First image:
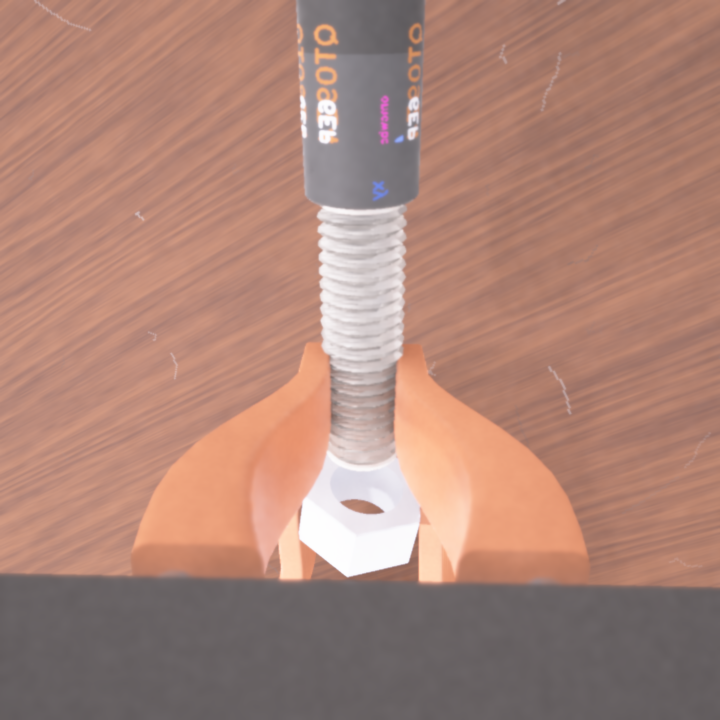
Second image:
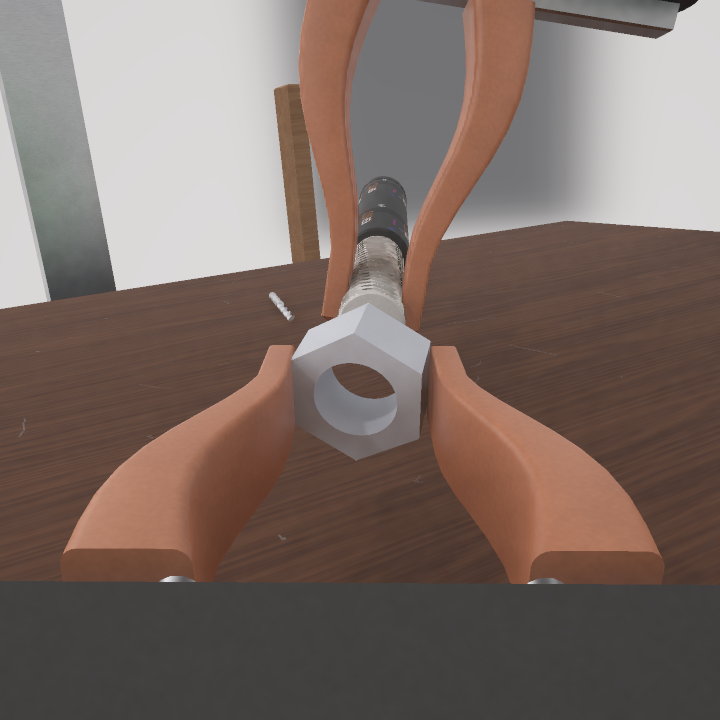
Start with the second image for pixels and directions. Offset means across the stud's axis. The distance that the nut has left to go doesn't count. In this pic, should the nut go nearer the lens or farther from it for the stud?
Nearer
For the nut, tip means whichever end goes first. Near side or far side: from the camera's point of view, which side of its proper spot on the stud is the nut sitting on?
Far side
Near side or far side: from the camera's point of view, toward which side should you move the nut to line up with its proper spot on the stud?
Near side
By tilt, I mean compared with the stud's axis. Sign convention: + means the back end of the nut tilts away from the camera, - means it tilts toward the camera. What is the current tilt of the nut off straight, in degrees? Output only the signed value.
+7
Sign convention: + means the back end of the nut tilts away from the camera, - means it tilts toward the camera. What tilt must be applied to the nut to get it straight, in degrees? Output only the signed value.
-7
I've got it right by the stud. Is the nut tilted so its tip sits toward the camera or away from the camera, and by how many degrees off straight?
Tip toward the camera, 7°
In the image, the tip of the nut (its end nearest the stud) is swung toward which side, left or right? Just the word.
right
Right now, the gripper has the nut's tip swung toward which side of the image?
Right
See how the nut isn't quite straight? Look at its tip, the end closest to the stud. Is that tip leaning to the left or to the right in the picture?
Right
